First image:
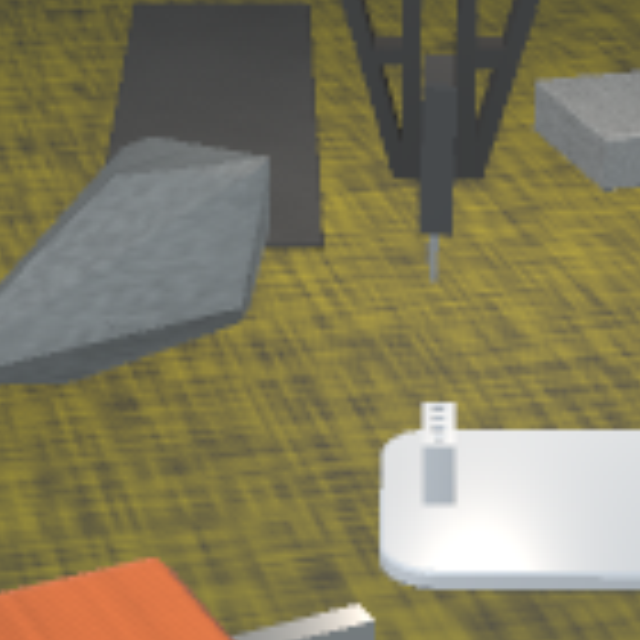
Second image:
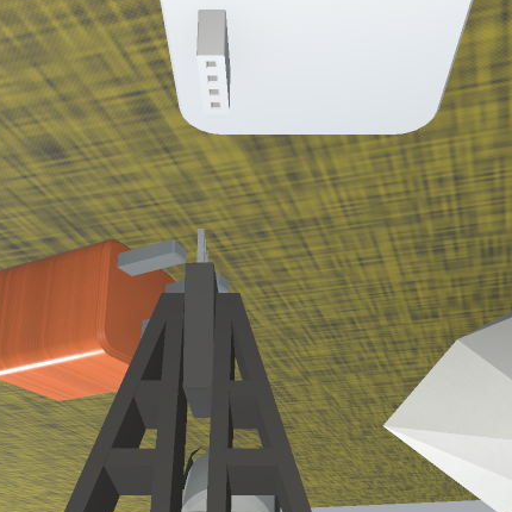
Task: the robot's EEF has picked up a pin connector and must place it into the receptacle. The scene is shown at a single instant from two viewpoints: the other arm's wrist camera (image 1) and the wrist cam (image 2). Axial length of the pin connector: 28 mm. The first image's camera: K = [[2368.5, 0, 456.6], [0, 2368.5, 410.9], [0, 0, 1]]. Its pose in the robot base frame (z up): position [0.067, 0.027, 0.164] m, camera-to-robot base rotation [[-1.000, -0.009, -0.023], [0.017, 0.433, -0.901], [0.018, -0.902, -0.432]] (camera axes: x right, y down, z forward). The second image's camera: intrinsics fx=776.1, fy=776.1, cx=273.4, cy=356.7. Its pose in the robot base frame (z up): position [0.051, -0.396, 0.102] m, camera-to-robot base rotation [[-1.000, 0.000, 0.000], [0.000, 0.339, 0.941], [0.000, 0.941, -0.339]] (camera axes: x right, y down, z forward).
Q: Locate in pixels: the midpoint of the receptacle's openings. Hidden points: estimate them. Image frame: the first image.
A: (439, 423)
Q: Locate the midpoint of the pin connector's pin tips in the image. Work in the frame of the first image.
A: (432, 265)
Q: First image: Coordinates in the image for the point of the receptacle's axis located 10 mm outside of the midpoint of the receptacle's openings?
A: (440, 361)
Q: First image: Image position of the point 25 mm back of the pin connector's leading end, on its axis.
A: (439, 91)
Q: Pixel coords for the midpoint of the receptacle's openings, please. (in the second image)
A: (213, 86)
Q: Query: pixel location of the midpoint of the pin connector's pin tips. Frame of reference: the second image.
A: (203, 246)
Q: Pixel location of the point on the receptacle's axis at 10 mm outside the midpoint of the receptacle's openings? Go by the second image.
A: (212, 134)
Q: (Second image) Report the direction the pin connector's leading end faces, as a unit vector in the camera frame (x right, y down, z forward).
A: [-0.03, -0.93, 0.36]
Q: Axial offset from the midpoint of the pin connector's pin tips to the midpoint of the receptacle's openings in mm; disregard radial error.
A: 27.6 mm
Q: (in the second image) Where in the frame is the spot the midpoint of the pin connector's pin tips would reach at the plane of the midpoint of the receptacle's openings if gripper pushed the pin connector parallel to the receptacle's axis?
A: (208, 110)
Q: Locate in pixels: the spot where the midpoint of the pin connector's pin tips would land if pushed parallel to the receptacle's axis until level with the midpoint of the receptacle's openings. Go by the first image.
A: (429, 443)
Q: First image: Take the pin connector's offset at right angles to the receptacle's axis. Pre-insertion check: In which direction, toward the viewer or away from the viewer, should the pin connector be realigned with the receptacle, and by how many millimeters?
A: Away from the viewer, 6.6 mm
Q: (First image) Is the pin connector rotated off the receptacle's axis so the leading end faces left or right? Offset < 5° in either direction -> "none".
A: none
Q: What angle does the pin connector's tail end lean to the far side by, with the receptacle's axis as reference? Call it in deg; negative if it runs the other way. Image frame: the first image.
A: 1
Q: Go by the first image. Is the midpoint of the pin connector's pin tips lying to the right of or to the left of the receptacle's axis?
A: left
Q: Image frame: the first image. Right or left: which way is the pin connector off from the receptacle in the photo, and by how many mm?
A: Left, 1.3 mm
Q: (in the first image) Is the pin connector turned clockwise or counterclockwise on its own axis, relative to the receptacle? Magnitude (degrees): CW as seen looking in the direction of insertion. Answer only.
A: 0°
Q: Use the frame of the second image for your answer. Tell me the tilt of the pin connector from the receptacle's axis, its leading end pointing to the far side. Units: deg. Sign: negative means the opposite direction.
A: 1
